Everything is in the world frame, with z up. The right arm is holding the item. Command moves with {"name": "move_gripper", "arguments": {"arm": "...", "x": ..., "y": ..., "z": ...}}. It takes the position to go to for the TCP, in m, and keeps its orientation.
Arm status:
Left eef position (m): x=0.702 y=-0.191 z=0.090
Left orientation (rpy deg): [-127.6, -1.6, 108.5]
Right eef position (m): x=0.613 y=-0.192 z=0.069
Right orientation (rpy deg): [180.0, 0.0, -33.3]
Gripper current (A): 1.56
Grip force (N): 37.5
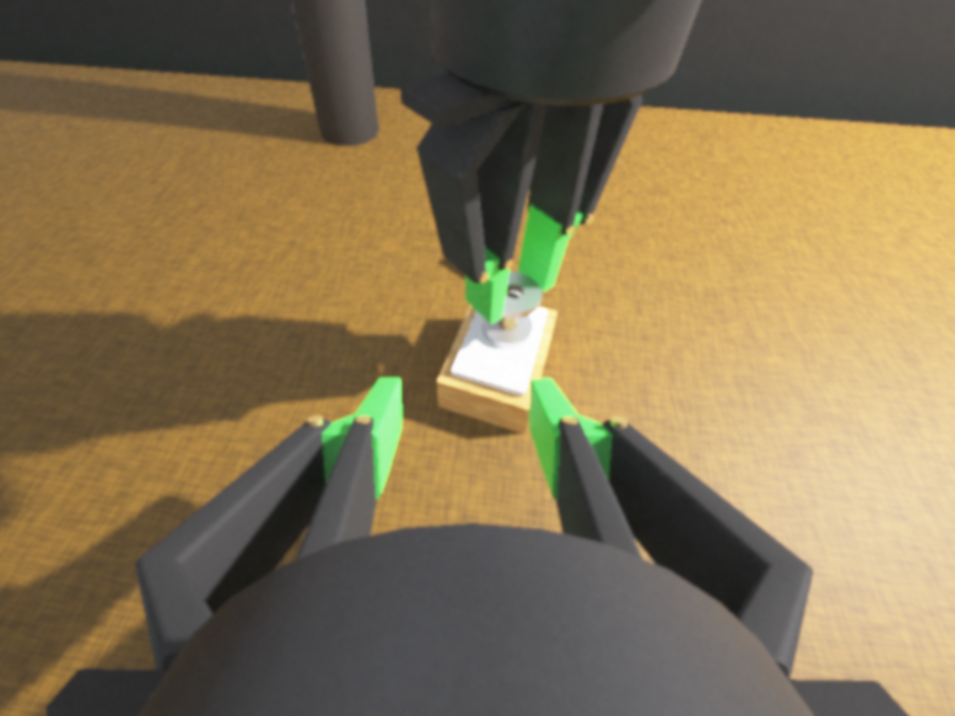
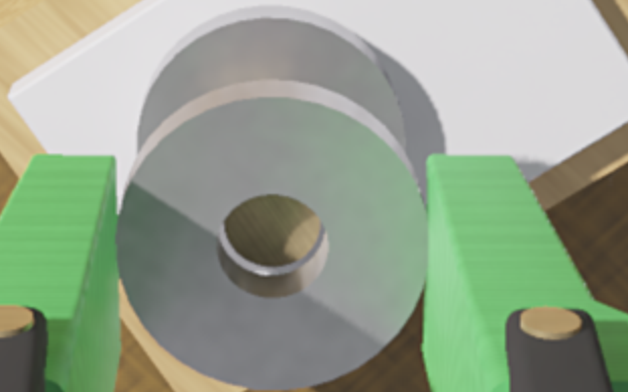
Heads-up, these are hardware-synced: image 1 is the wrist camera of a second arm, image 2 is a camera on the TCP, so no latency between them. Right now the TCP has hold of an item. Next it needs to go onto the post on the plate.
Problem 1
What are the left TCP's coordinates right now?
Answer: x=0.702 y=-0.191 z=0.090
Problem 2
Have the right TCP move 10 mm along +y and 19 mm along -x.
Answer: {"name": "move_gripper", "arguments": {"arm": "right", "x": 0.594, "y": -0.182, "z": 0.069}}
